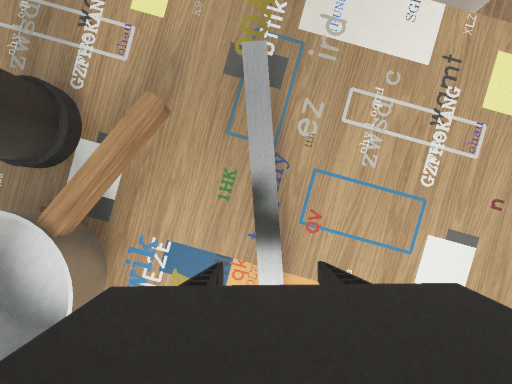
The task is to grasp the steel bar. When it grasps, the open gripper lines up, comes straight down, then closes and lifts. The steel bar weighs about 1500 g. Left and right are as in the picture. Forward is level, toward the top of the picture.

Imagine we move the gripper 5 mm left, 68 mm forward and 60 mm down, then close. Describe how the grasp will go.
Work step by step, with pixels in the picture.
Open fingertips: (227, 182) and (295, 181)
Their height above the table: 14 mm
Way in: clear.
The fingers overlap it by 18 mm from their tips.
Width at the pads: 23 mm
Once gripped, the pads press on it head-on.
Weight: about 1500 g
Center of mass: (263, 181), 1 mm horizontally from the middle of where it's gripped
The pads can hold that.
Answer: It's held firmly, and lifts cleanly.

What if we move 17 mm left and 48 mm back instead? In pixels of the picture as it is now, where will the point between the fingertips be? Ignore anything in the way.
(247, 336)

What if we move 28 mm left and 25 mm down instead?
(235, 260)

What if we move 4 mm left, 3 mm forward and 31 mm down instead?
(263, 254)

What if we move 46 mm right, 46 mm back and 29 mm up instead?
(350, 365)

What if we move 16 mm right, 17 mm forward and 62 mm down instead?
(282, 232)

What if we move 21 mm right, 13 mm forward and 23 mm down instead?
(293, 246)

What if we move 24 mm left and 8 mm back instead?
(237, 282)

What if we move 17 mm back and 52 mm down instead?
(266, 268)
